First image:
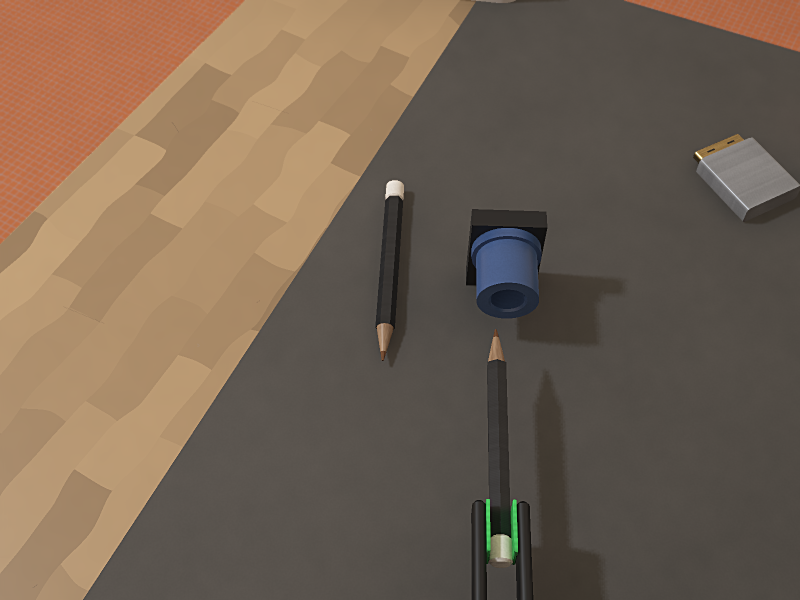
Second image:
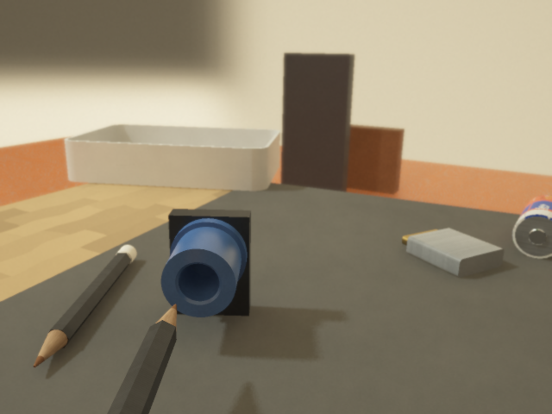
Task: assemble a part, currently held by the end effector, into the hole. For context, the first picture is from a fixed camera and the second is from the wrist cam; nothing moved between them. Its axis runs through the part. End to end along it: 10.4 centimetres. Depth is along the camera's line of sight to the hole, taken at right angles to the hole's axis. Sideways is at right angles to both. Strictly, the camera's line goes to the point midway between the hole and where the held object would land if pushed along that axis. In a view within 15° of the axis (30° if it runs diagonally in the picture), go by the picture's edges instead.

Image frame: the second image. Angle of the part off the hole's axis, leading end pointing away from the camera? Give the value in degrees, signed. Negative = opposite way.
0
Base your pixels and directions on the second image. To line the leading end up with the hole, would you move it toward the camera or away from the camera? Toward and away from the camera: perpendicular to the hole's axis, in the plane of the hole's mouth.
Toward
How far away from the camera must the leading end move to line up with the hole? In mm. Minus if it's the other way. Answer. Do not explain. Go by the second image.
-3.0
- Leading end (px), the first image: (495, 329)
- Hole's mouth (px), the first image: (507, 301)
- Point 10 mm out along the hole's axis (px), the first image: (508, 320)
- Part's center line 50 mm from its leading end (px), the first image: (498, 434)
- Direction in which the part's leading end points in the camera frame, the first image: [0.04, -0.82, 0.58]
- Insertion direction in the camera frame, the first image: [0.04, -0.82, 0.58]
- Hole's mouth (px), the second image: (198, 283)
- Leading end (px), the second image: (175, 305)
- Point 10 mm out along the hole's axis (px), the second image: (193, 296)
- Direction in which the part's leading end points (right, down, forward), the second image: [0.02, -0.29, 0.96]
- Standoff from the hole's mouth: 14.5 mm
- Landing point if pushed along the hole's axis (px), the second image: (183, 286)
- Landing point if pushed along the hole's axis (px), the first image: (495, 302)
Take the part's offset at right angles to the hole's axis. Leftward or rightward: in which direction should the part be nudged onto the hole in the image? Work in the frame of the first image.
Rightward
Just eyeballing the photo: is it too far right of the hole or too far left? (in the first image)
It's too far left.
